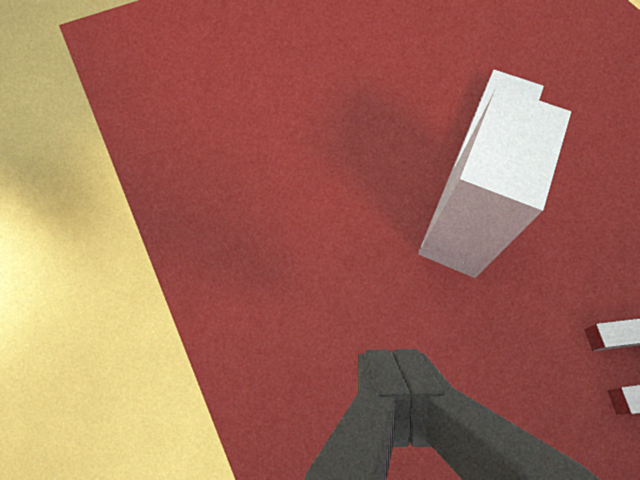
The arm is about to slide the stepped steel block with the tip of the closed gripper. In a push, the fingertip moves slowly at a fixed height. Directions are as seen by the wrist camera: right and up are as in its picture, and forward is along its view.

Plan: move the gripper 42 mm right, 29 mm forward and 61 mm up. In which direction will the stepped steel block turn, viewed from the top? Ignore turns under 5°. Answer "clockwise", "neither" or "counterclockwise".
neither
